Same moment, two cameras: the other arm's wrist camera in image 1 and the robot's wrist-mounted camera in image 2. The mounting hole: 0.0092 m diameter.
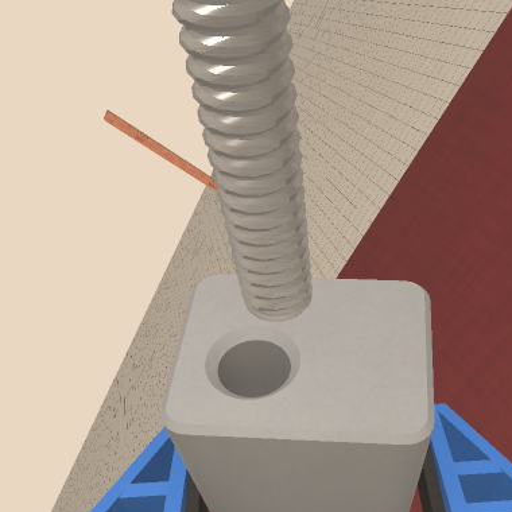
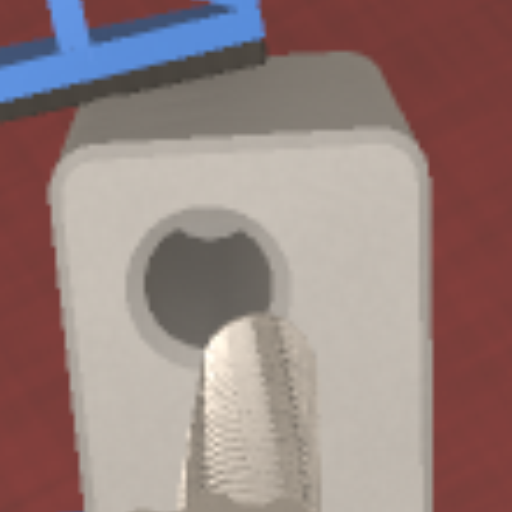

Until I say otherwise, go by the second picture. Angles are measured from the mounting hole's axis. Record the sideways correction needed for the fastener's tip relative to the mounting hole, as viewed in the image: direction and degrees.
Left, 2°
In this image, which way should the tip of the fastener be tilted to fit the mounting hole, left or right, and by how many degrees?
Left, 2 degrees
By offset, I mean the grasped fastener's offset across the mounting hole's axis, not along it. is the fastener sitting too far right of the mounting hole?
yes
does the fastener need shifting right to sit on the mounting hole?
no
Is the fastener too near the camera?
No
